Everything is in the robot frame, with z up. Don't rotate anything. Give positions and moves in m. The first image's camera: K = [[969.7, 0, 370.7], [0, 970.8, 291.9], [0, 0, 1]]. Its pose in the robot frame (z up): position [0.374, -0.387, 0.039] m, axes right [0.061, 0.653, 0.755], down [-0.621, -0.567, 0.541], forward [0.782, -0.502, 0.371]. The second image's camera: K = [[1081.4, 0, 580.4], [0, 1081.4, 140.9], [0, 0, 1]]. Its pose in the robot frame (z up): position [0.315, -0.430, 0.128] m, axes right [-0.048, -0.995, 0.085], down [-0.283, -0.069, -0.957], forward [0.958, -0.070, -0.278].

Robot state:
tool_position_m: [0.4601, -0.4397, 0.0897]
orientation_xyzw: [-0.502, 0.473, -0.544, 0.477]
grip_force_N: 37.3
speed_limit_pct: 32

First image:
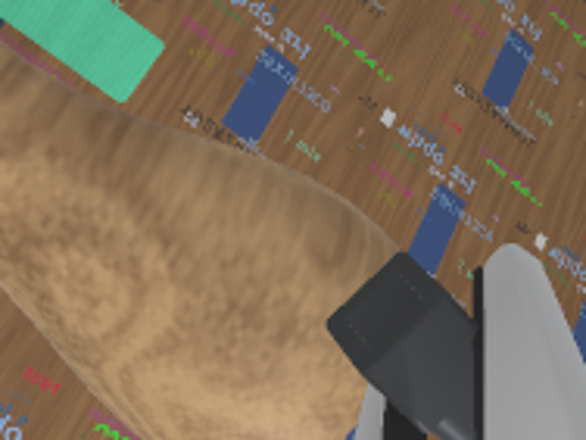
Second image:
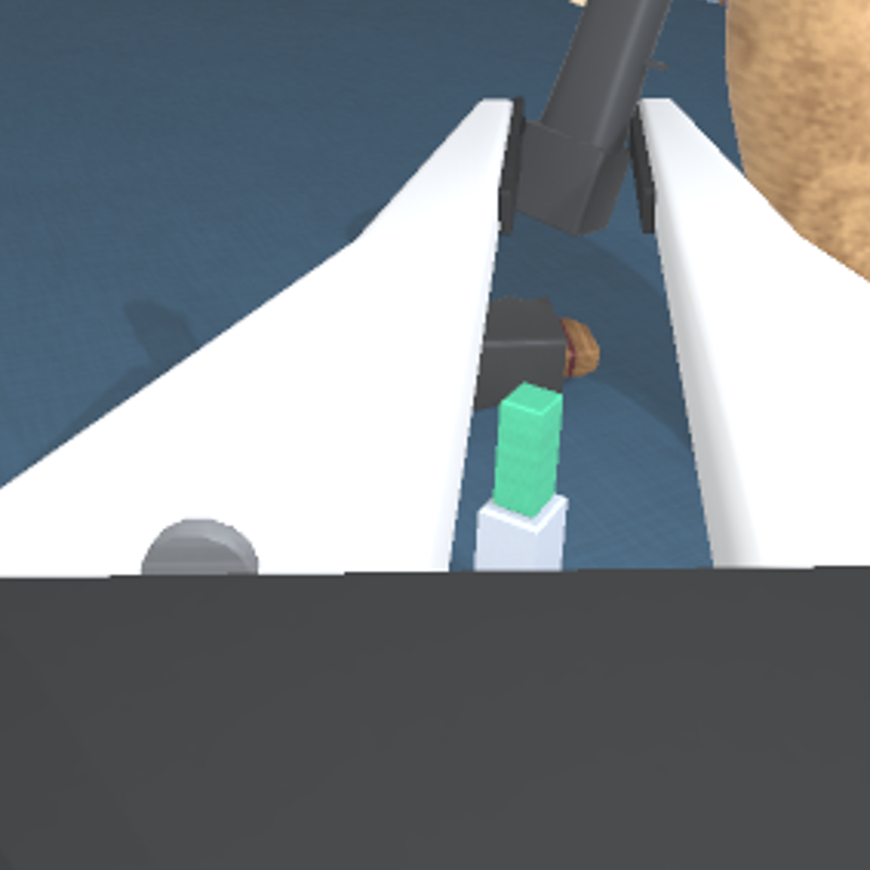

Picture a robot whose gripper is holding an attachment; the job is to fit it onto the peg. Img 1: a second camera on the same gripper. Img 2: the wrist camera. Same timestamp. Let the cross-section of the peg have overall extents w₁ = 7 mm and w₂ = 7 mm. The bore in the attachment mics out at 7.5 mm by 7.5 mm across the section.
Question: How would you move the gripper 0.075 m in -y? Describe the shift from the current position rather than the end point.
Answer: [0.0000, -0.0750, 0.0000]

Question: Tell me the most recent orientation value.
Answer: [-0.502, 0.473, -0.544, 0.477]
